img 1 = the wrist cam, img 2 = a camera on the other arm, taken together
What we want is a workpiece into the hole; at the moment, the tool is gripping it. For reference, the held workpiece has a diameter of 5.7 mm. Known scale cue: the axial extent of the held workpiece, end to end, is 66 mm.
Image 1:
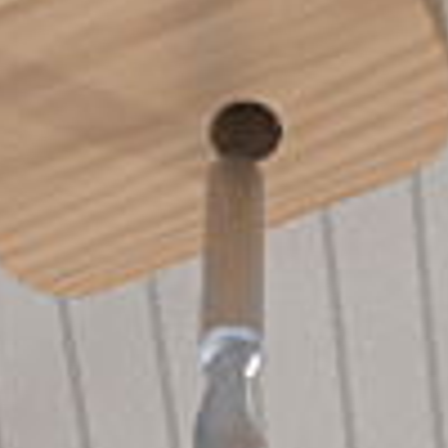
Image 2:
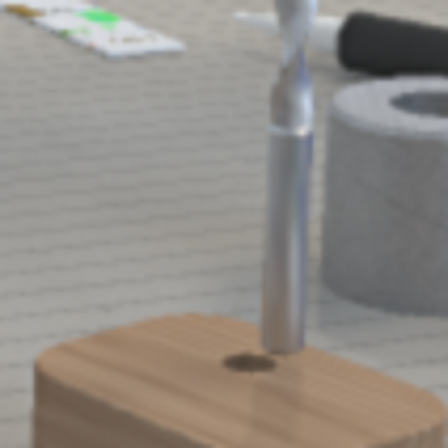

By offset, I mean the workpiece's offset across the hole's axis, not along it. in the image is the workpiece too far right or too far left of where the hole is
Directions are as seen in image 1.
too far left

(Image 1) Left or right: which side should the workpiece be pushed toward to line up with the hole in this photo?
right

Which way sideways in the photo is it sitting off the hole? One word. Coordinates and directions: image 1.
left

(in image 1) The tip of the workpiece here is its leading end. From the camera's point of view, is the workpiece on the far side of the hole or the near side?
The far side
